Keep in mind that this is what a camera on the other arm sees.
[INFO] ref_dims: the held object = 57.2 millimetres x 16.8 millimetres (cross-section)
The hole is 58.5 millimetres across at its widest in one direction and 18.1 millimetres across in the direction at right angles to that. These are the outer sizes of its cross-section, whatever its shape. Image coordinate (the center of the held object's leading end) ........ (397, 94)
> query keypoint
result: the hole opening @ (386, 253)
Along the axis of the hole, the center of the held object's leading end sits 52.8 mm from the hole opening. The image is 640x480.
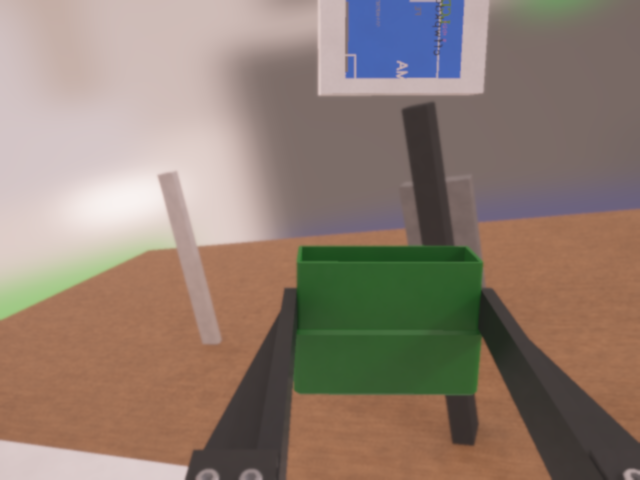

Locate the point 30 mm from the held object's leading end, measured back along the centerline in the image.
(400, 5)
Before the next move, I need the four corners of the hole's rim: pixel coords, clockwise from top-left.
(302, 246), (465, 246), (479, 261), (300, 261)
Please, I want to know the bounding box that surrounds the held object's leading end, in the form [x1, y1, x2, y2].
[318, 93, 483, 95]
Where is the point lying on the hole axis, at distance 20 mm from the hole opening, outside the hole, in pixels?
(388, 196)
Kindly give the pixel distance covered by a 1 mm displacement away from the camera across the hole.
0.8
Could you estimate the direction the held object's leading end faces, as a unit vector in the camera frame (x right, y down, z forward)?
[0.00, 0.97, 0.23]
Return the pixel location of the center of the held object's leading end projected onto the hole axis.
(392, 93)
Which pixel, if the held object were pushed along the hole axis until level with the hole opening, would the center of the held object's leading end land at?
(392, 234)
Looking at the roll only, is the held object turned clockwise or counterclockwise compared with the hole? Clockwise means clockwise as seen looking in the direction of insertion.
Counterclockwise
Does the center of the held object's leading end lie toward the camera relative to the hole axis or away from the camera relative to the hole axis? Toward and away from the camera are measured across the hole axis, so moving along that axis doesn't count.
Away
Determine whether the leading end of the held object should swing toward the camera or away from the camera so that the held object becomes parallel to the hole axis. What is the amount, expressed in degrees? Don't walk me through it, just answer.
Away, 2°
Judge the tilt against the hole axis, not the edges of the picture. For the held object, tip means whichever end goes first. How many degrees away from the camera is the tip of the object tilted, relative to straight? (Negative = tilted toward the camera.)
-2°
